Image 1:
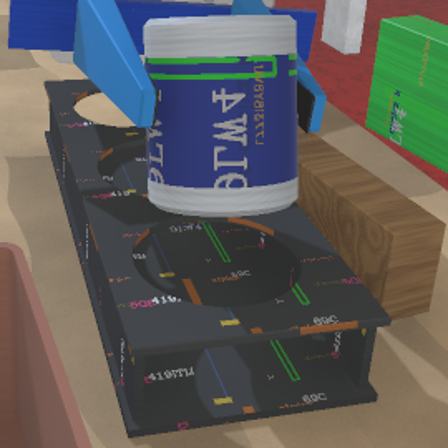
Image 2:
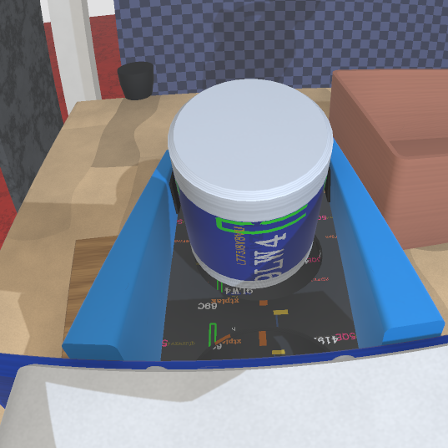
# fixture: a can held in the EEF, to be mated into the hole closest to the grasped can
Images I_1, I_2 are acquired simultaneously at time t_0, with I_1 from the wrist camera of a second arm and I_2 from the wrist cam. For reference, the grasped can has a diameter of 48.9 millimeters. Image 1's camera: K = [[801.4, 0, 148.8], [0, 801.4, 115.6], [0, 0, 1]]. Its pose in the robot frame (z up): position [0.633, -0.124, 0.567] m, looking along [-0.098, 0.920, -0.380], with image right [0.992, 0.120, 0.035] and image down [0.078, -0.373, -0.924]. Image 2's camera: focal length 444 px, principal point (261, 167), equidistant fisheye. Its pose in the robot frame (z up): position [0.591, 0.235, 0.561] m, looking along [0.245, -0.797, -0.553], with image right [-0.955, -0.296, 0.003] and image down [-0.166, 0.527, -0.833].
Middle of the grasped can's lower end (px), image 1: (222, 201)
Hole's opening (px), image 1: (216, 256)
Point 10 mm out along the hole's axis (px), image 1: (218, 229)
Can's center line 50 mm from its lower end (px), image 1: (219, 49)
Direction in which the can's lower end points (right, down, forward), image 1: [0.03, 1.00, 0.10]
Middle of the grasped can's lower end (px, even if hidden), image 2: (251, 234)
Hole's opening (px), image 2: (258, 251)
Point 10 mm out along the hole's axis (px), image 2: (258, 234)
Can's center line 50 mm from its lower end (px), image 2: (250, 151)
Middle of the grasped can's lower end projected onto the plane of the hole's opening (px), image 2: (251, 262)
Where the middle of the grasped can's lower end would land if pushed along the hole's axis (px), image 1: (219, 244)
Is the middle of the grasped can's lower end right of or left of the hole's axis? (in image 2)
Left
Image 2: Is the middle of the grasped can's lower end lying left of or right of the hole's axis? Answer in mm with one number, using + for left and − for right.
+2.9
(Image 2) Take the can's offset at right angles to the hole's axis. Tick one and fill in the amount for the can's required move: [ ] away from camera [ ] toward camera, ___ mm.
Away from camera, 7.1 mm
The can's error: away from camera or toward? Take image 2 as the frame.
Toward the camera.
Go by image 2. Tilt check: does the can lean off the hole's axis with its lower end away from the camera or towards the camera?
Away
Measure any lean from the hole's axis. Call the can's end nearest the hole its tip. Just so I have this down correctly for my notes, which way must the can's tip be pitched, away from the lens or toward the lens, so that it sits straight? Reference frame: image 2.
Toward
